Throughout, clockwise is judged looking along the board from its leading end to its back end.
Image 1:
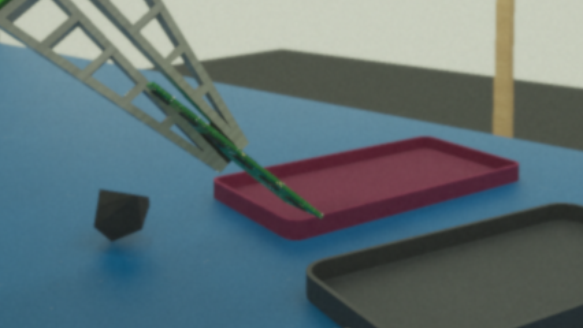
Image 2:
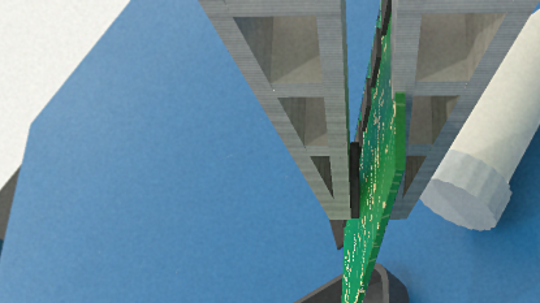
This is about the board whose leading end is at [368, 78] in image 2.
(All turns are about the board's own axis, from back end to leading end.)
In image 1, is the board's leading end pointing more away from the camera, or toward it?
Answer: Toward
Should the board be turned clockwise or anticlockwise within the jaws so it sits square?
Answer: Clockwise
